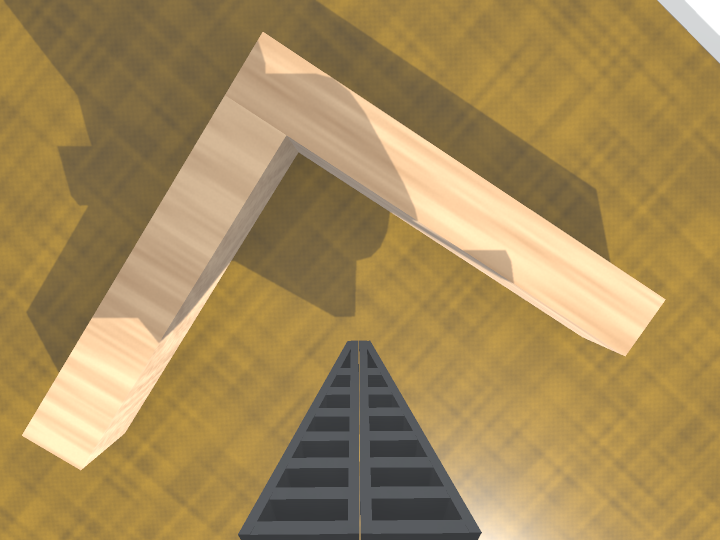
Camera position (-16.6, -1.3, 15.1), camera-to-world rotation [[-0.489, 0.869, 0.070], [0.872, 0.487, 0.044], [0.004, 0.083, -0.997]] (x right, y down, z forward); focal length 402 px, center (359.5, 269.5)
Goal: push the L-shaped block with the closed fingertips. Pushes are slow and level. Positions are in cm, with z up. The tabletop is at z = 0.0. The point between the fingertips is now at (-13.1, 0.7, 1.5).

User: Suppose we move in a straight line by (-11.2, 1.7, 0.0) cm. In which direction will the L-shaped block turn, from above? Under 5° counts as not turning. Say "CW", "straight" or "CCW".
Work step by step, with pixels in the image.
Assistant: The push goes from (358, 353) to (570, 87).
In the image, it goes mostly up.
The center of mass is at (315, 240).
The push's line passes right of the center of mass.
Pushing up, right of the center of mass, turns it counterclockwise.
Answer: CCW
